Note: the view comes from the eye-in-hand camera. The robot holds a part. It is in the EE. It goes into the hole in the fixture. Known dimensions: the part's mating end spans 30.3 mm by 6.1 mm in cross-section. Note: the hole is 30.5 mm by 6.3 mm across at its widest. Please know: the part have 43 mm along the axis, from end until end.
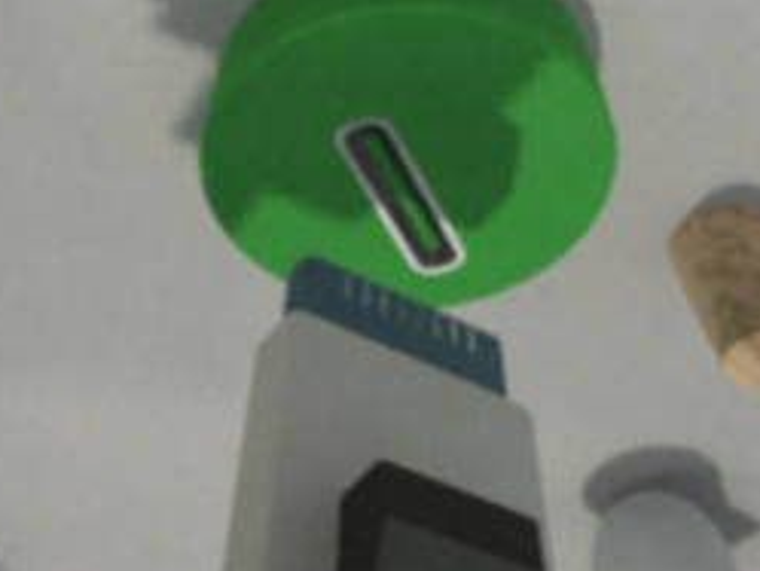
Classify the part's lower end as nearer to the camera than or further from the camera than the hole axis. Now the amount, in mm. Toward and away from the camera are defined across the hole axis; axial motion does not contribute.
Further, 2.2 mm

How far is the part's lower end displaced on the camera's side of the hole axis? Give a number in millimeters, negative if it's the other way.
-2.2

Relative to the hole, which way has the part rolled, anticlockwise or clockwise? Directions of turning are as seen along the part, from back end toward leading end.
Anticlockwise

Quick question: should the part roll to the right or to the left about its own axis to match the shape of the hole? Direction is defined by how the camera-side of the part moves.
Right

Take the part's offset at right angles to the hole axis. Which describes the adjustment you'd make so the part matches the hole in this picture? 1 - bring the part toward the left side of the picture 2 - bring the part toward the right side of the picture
2

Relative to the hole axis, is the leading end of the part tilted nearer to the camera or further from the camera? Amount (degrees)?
Further, 2 deg

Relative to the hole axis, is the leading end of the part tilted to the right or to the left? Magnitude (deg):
Right, 1 deg
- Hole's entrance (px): [403, 200]
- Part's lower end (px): [396, 309]
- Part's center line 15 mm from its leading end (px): [397, 431]
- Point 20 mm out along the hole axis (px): [407, 334]
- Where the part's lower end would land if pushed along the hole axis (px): [394, 211]
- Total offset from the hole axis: 2.5 mm
